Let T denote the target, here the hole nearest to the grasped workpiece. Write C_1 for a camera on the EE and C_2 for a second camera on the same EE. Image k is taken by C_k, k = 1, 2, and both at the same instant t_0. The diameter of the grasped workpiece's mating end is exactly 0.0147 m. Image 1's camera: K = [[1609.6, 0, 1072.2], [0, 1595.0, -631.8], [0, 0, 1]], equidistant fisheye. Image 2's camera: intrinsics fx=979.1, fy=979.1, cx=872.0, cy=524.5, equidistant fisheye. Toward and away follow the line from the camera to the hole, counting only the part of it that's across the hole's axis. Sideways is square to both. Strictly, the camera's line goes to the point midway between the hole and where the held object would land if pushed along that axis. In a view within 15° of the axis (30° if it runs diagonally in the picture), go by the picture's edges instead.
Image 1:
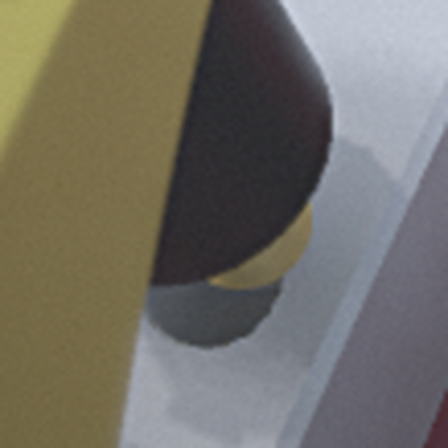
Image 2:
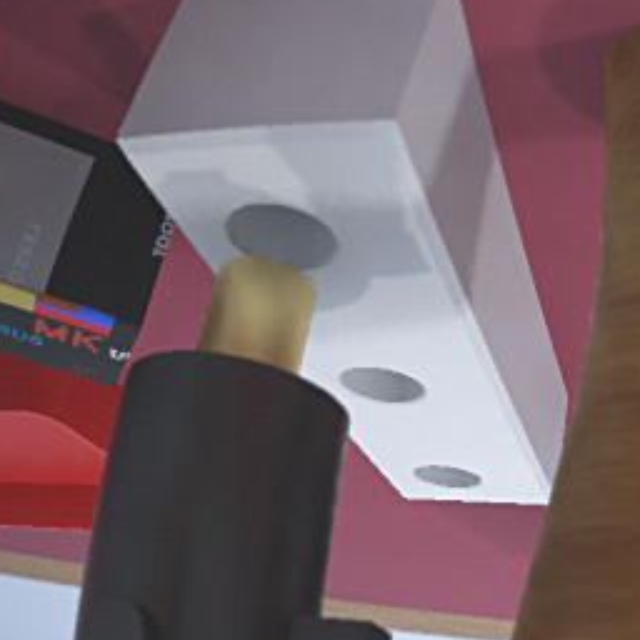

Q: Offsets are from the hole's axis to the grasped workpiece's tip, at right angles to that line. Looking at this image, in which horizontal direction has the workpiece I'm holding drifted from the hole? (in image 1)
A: To the right.

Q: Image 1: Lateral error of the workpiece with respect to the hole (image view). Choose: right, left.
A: Right

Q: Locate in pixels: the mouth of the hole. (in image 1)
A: [209, 278]

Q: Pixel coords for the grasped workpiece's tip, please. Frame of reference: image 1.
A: [248, 228]

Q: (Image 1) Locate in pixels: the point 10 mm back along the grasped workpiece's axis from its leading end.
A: [208, 178]

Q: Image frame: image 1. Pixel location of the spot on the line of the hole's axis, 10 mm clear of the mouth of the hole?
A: [168, 232]

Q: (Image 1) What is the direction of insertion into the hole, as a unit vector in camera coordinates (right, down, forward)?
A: [0.00, 0.84, 0.54]

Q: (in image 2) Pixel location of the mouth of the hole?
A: [281, 238]

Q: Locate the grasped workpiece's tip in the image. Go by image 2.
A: [268, 282]

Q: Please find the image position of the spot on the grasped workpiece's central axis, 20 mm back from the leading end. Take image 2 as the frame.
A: [233, 422]

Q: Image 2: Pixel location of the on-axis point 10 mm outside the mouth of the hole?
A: [262, 306]

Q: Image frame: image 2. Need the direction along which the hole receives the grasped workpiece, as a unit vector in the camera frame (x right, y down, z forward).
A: [0.00, -0.96, 0.29]

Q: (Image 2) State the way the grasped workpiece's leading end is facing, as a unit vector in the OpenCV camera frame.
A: [0.00, -0.96, 0.29]

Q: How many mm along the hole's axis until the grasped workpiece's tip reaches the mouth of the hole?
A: 3.3 mm

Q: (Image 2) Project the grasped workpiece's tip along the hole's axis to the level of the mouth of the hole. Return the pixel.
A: [274, 261]

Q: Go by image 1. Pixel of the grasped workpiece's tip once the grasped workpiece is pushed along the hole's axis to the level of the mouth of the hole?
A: [260, 243]
